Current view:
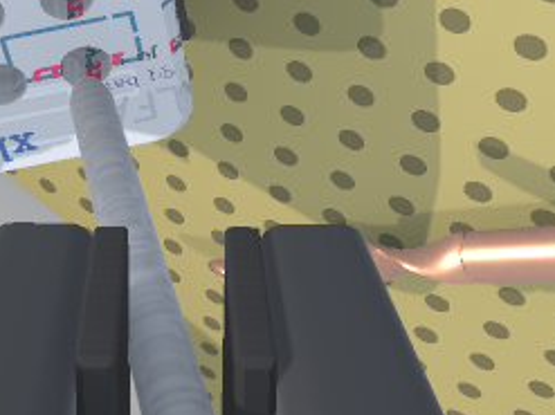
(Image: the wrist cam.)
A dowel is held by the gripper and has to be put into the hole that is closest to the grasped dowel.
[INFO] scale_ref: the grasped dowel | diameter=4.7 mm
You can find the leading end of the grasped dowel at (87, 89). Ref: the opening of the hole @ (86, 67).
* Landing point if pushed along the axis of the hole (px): (86, 70)
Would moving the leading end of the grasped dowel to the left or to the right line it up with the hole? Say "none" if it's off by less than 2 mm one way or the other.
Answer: none
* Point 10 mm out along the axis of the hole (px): (89, 127)
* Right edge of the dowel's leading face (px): (102, 87)
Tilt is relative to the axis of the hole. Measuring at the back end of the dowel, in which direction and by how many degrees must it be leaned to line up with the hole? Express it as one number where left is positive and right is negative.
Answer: +6°
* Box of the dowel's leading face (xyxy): [73, 76, 102, 102]
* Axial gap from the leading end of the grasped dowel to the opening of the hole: 3.3 mm
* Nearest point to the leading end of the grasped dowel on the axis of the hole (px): (87, 86)
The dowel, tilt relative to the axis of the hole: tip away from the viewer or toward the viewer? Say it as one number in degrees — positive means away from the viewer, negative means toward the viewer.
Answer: 10
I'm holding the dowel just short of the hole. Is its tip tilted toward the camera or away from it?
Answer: Away from the camera.
